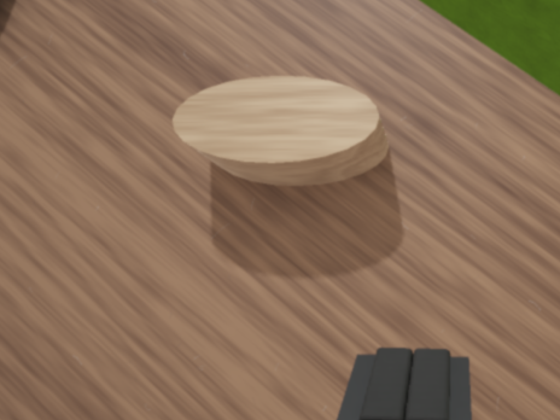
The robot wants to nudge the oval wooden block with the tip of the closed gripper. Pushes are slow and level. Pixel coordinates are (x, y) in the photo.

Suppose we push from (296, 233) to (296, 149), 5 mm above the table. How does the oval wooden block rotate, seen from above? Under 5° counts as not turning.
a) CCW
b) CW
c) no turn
c
